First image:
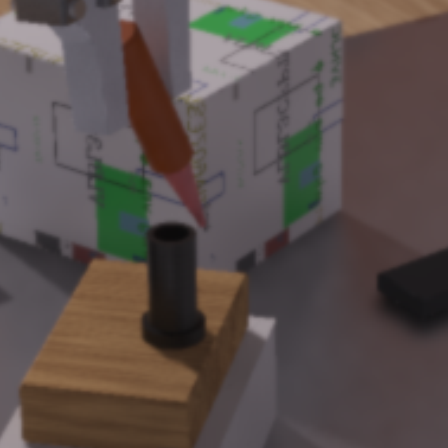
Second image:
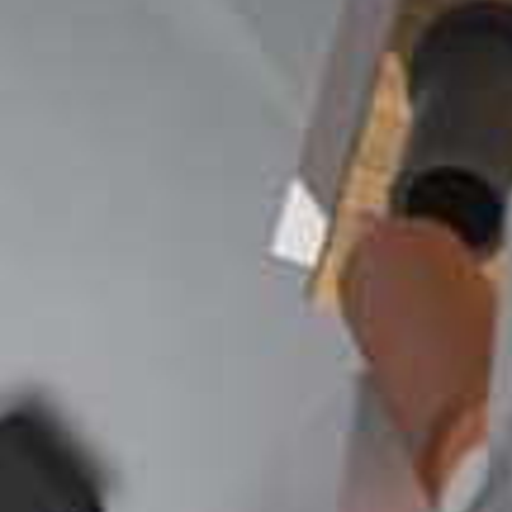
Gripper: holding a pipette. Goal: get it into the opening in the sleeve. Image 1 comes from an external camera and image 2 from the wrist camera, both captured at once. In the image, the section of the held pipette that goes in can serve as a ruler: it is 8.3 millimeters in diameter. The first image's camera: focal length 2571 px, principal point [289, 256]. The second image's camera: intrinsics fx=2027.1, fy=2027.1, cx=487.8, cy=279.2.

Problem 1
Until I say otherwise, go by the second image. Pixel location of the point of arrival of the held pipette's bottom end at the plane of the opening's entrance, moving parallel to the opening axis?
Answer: [368, 204]
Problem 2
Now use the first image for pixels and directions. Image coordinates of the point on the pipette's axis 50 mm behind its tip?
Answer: [135, 79]
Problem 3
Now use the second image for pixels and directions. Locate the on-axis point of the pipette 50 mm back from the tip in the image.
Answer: [468, 389]
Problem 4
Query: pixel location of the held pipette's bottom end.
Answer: [364, 215]
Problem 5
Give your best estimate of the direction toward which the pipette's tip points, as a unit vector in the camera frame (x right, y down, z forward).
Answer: [-0.20, -0.26, 0.94]
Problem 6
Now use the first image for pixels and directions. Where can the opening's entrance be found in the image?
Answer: [171, 233]
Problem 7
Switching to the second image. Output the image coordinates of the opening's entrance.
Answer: [452, 209]
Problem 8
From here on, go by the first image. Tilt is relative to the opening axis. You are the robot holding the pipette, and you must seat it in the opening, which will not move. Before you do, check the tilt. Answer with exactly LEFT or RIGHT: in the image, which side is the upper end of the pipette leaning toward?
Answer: LEFT
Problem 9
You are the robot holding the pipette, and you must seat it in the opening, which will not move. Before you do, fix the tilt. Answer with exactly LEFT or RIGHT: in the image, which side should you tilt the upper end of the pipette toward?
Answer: RIGHT
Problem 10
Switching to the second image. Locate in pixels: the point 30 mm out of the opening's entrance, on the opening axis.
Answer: [399, 403]
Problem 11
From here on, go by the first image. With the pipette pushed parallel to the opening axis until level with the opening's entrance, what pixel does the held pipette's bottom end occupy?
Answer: [202, 231]
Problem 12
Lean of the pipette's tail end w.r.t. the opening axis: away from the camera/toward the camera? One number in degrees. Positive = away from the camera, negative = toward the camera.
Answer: -18
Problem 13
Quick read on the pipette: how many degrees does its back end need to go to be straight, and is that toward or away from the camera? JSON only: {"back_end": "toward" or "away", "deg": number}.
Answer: {"back_end": "away", "deg": 18}
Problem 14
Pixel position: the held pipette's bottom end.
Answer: [202, 224]
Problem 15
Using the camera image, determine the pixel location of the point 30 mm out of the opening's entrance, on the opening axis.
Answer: [168, 120]
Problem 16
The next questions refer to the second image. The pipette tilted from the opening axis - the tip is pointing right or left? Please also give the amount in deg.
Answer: Left, 13°
